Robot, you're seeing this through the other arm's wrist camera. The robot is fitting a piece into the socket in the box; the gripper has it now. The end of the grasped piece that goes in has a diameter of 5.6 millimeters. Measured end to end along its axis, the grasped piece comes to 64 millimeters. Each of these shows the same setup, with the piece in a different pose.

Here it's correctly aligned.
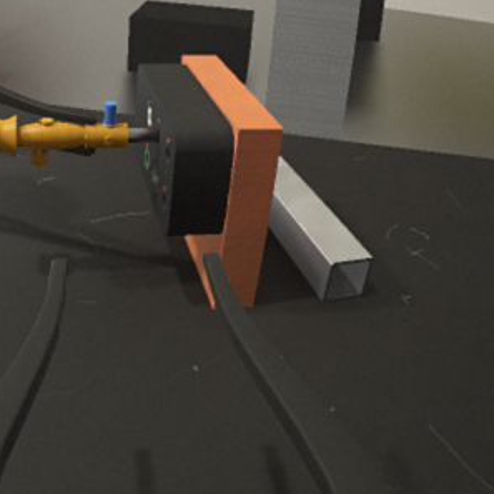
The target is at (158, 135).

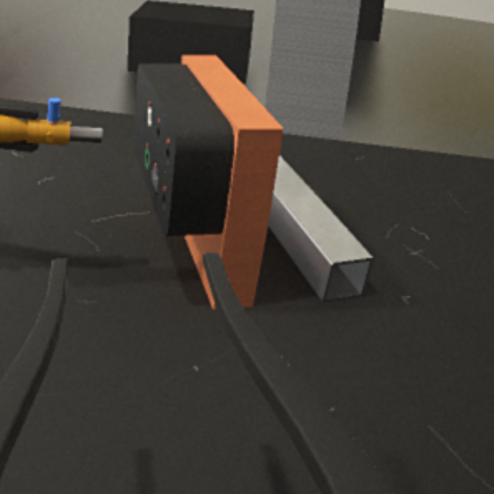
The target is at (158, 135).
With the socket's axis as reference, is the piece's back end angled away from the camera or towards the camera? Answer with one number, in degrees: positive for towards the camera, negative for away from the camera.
-1

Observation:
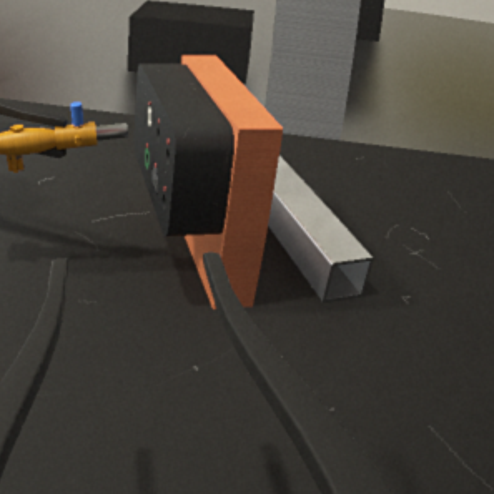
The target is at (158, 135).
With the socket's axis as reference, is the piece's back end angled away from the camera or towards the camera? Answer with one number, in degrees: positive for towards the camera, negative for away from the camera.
-5

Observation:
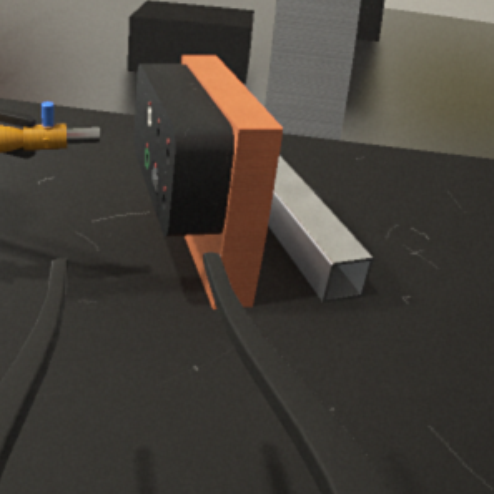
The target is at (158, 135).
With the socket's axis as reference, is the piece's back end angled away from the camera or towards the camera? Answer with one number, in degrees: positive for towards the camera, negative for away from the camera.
-1

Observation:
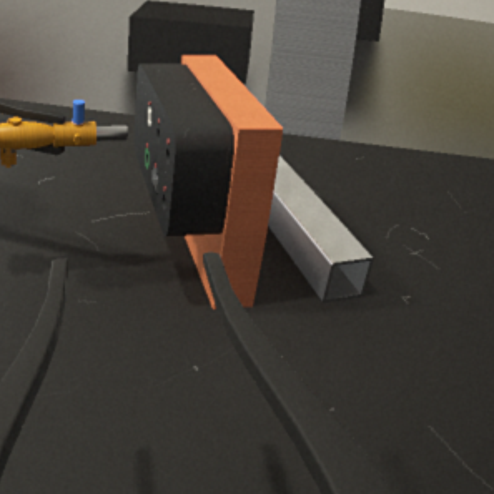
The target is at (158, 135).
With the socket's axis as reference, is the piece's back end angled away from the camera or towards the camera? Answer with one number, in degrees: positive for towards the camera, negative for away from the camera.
2

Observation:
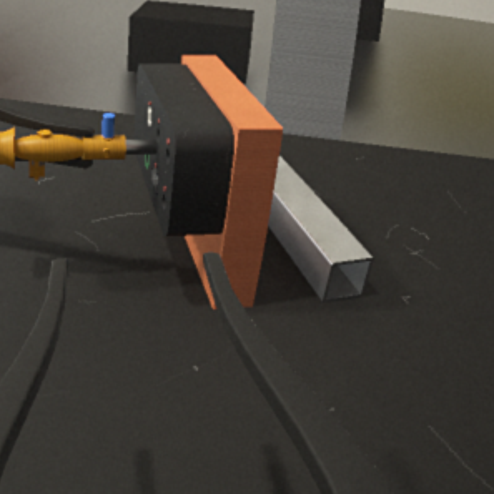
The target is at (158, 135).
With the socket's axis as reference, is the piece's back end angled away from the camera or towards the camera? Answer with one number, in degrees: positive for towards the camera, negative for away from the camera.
0

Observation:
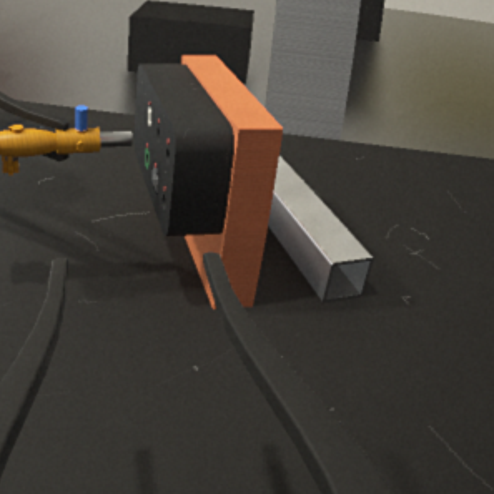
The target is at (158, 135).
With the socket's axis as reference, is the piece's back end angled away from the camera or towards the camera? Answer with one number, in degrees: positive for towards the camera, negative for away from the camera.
1

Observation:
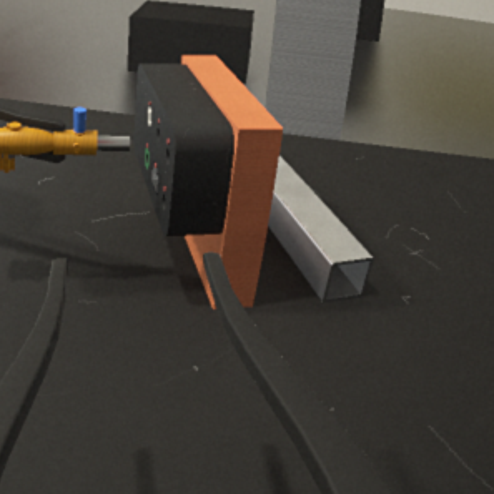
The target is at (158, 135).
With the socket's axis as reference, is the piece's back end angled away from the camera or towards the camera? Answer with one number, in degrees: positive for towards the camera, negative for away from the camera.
-2
